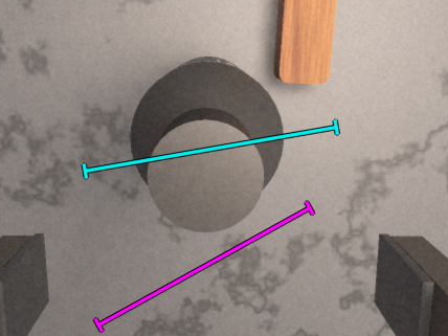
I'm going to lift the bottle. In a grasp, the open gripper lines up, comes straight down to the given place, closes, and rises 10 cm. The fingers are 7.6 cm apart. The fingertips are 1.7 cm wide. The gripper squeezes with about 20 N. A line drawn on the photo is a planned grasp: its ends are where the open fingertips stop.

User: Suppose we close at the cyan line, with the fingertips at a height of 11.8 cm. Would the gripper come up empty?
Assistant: No.
